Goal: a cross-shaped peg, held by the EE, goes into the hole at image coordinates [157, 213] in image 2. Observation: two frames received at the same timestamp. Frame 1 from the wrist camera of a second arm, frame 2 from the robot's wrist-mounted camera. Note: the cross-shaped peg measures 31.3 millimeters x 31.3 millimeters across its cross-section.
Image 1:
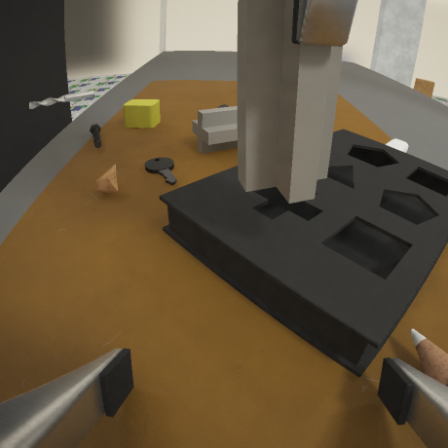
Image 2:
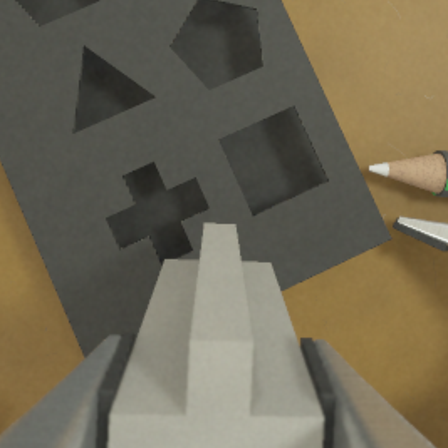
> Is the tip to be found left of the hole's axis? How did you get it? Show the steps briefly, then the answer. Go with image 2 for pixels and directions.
Tip at (217, 276), hole at (157, 213)
Gap along the axis ≈ 24.3 mm
Pushed straight in, it lands at (218, 256)
Its miss has a component of 61.2 px right
Scale that way ≈ 2.89 px/mm
Offset = 61.2 / 2.89 = 21.2 mm
=> no
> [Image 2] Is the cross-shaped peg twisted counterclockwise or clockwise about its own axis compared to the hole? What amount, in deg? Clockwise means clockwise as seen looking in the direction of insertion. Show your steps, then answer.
Across its tip, its midline runs from (164, 274) to (270, 277)
Matched to the hole, that would run from (168, 298) to (265, 254)
So it's rolled about 27° clockwise
=> 27 degrees clockwise
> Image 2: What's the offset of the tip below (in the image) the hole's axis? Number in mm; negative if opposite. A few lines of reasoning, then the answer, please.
Tip at (217, 276), hole at (157, 213)
Gap along the axis ≈ 24.3 mm
Pushed straight in, it lands at (218, 256)
Its miss has a component of 43.6 px down in the image
Scale that way ≈ 2.91 px/mm
Offset = 43.6 / 2.91 = 15.0 mm
=> 15.0
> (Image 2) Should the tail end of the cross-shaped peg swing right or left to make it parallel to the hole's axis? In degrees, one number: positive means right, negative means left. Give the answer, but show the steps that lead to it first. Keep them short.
Tip at (217, 276)
50 mm back along its center line: (216, 368)
If it were straight, that would be at (212, 350)
The difference has a component of 4.6 px right
At about 5.24 px/mm, that's 4.6 / 5.24 = 0.9 mm
Its tail end leans asin(0.9 / 50) = 1° that way, so its tip points left
=> -1
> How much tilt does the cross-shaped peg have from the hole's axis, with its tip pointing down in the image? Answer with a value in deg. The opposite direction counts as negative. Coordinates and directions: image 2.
-4
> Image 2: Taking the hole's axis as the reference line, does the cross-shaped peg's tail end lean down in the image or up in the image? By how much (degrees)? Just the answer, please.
4 degrees down
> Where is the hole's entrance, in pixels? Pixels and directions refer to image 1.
(286, 200)
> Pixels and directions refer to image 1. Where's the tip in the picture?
(283, 178)
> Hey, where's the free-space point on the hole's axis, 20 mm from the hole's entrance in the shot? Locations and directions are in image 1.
(291, 161)
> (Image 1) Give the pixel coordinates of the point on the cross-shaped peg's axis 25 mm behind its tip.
(287, 112)
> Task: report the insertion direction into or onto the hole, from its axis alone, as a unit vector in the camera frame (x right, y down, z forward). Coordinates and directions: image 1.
[-0.09, 0.83, 0.55]
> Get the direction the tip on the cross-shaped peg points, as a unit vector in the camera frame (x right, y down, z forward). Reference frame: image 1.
[-0.04, 0.81, 0.59]
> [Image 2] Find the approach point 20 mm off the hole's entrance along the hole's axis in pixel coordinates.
(148, 223)
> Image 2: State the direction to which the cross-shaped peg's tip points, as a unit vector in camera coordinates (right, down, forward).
[-0.05, 0.00, 1.00]
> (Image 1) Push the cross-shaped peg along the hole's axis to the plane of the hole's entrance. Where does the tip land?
(276, 232)
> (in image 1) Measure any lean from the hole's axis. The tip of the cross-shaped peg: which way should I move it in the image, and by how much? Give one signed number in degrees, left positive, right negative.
3°
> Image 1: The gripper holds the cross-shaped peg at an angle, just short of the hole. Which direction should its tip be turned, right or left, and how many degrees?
Left, 3 degrees
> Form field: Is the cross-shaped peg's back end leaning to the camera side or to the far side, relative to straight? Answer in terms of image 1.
The back end leans 3° to the camera side.
